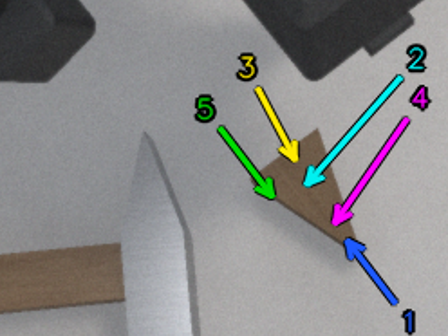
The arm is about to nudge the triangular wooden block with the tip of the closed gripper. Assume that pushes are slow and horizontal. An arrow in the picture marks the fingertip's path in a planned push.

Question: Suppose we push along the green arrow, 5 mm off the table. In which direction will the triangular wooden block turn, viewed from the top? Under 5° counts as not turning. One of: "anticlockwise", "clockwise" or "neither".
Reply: anticlockwise
